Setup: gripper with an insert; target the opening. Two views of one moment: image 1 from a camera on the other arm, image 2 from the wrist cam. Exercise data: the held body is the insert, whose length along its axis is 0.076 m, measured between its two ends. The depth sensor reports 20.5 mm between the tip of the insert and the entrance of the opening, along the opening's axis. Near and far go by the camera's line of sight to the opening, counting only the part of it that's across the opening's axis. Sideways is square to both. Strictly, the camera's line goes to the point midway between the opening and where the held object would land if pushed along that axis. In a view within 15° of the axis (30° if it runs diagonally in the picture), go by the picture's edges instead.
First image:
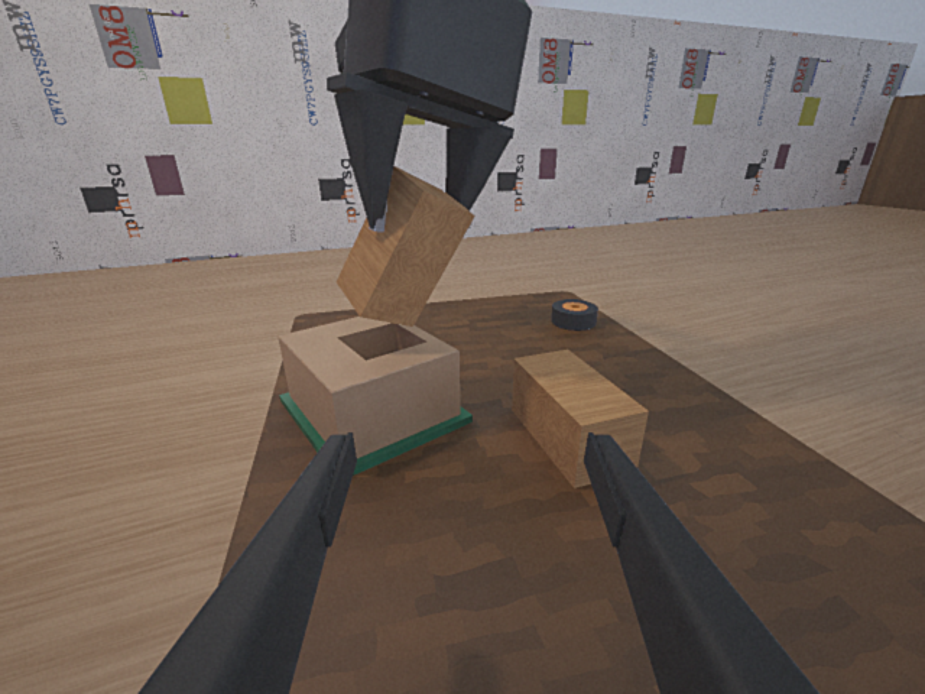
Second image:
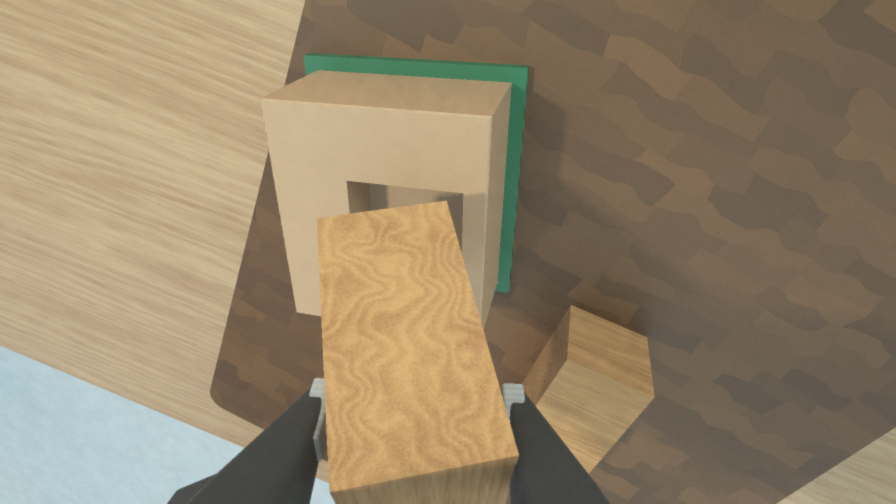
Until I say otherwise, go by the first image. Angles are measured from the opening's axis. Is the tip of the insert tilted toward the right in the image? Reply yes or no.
no
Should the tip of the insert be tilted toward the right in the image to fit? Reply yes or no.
yes
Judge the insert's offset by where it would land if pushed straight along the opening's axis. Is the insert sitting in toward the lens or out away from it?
out
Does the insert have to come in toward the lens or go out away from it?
in
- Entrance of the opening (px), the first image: [381, 339]
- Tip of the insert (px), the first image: [374, 304]
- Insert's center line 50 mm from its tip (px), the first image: [412, 231]
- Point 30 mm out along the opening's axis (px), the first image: [377, 292]
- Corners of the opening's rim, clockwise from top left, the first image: [336, 337], [394, 322], [427, 341], [365, 360]
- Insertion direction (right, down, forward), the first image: [0.01, 0.91, 0.42]
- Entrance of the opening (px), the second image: [405, 240]
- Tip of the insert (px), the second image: [388, 252]
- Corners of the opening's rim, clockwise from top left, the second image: [346, 180], [463, 193], [460, 295], [355, 279]
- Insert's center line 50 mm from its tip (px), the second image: [411, 397]
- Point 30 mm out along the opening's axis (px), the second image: [376, 286]
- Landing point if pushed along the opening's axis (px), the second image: [407, 223]
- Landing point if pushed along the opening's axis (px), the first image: [377, 335]
